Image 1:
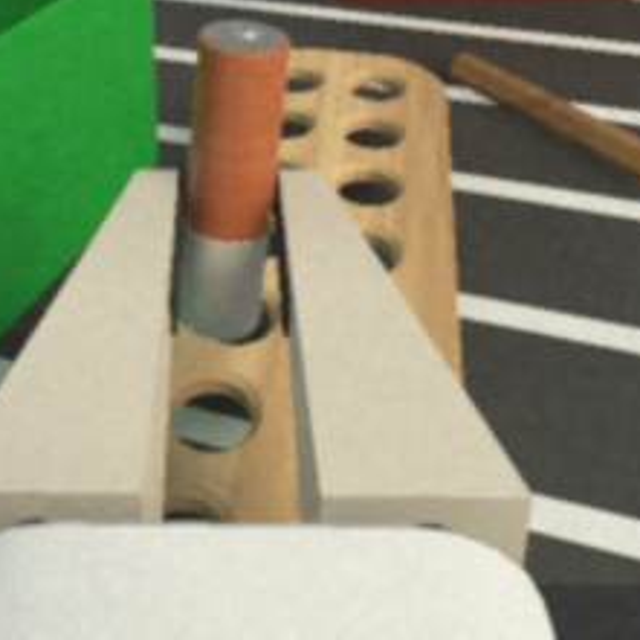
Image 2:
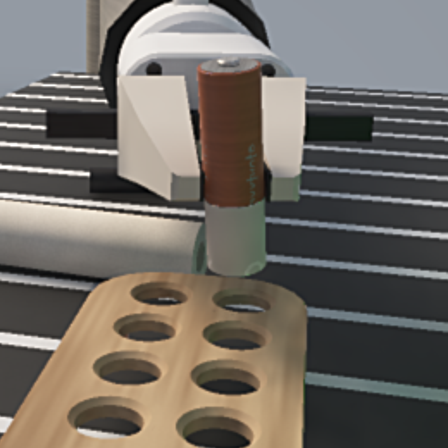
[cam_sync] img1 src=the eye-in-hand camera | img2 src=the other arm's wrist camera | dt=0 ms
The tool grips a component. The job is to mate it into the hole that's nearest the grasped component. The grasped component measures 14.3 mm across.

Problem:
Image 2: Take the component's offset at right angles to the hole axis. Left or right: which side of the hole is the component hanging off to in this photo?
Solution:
left

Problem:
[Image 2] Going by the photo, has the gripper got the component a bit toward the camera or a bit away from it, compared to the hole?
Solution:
A bit toward the camera, 1.7 mm.

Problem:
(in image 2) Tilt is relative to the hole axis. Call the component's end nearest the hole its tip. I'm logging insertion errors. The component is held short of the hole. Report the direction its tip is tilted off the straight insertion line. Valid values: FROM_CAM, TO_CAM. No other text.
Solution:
FROM_CAM

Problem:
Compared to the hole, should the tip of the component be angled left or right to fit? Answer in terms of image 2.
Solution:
Left.

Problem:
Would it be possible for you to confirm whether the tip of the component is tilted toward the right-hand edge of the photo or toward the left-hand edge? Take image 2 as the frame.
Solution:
It is tilted toward the right-hand edge.
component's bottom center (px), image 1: (217, 312)
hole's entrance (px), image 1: (211, 408)
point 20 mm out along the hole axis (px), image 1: (210, 318)
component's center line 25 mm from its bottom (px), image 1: (230, 180)
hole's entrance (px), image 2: (237, 334)
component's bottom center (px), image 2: (236, 264)
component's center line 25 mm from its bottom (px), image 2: (233, 169)
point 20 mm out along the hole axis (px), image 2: (240, 261)
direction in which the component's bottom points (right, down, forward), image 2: [0.08, 0.90, 0.43]
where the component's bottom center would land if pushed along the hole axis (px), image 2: (233, 337)
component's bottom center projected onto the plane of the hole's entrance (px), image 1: (218, 400)
